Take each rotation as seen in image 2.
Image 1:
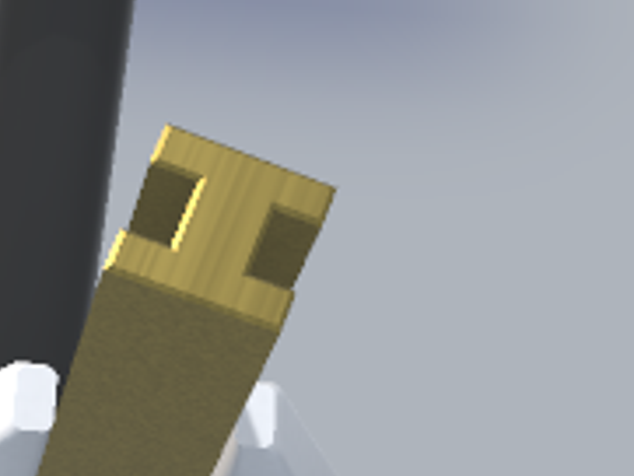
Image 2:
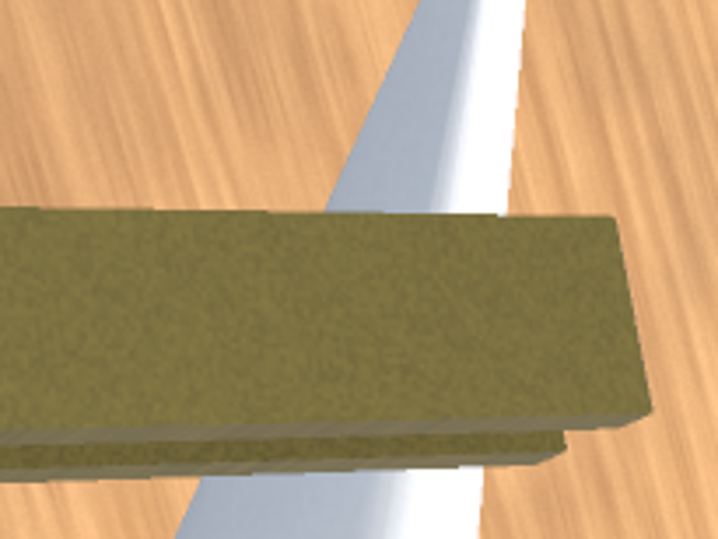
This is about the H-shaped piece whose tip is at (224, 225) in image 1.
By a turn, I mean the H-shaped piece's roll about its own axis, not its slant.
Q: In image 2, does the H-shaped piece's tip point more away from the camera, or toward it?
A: Away
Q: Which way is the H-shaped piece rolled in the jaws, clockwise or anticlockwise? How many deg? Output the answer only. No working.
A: Anticlockwise, 16°
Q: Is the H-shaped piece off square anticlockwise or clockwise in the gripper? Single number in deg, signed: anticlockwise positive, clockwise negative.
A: 16
